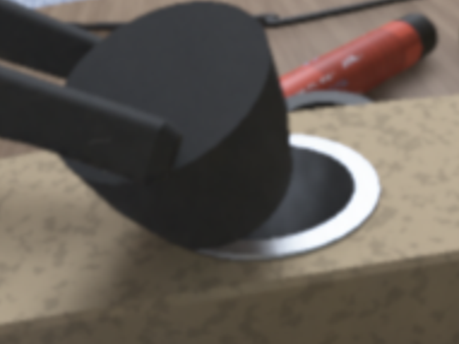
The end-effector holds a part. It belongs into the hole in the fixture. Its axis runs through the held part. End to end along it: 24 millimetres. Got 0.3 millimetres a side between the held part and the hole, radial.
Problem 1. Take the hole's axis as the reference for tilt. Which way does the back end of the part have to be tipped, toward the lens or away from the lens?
Away from the lens
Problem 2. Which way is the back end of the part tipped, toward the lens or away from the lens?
Toward the lens
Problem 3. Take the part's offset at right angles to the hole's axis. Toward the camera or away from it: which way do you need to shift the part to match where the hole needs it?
Away
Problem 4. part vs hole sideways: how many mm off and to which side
8.1 mm, left
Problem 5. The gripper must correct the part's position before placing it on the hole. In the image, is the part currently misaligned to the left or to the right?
To the left
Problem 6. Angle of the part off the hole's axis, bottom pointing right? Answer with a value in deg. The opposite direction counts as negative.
15
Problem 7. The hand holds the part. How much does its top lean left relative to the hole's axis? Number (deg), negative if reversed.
15
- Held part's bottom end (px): (216, 180)
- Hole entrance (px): (265, 187)
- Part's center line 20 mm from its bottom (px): (167, 102)
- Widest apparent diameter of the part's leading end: 158 px
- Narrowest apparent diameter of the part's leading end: 118 px
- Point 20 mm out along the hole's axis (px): (256, 82)
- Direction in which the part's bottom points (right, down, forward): [0.21, 0.44, 0.87]
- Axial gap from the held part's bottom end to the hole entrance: 0.59 cm
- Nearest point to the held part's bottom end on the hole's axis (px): (262, 157)
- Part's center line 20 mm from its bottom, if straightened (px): (202, 66)
